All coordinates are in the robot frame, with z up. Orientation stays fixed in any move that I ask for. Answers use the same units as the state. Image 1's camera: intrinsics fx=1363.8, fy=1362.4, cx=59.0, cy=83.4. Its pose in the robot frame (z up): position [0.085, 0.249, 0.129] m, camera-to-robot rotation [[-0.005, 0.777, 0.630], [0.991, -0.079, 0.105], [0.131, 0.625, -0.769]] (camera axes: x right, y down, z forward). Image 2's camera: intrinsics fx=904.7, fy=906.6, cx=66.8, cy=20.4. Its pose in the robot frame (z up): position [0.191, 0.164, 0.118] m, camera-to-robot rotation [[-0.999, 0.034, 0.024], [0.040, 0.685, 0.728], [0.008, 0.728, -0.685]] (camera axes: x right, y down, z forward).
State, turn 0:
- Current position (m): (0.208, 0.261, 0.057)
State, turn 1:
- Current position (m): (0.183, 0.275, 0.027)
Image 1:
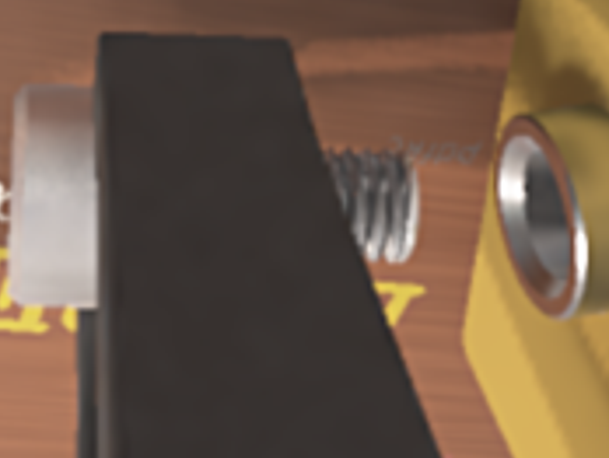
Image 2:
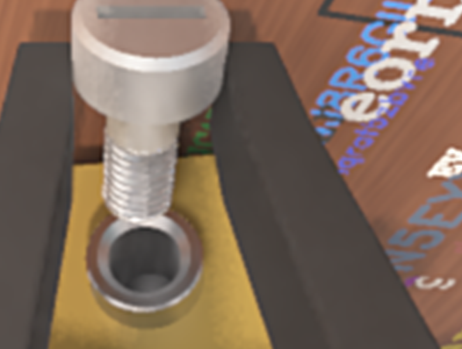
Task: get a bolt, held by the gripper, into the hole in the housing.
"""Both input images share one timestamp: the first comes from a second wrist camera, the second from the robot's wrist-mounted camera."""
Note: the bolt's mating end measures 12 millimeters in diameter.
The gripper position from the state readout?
(0.183, 0.275, 0.027)
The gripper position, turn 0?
(0.208, 0.261, 0.057)
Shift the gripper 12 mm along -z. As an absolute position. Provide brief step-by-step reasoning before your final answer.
Now at (0.183, 0.275, 0.027)
Move by (0.000, 0.000, -0.012)
x: 0.183 + 0.000 = 0.183
y: 0.275 + 0.000 = 0.275
z: 0.027 - 0.012 = 0.015
So: (0.183, 0.275, 0.015)
